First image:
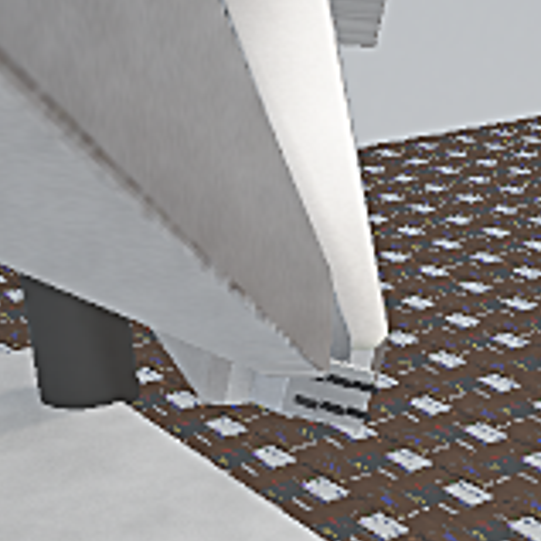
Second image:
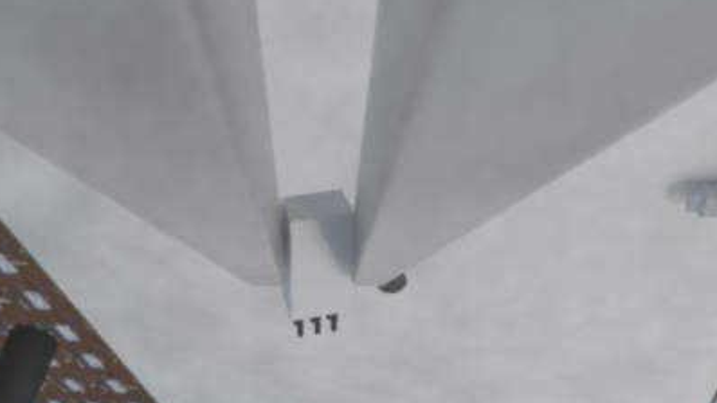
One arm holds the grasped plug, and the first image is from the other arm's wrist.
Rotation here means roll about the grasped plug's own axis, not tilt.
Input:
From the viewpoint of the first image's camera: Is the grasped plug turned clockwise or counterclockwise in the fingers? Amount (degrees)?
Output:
clockwise, 15 degrees
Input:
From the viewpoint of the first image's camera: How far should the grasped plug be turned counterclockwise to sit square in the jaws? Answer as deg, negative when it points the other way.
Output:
15
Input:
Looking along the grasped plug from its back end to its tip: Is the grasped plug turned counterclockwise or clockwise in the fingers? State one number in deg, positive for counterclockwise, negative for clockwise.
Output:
15
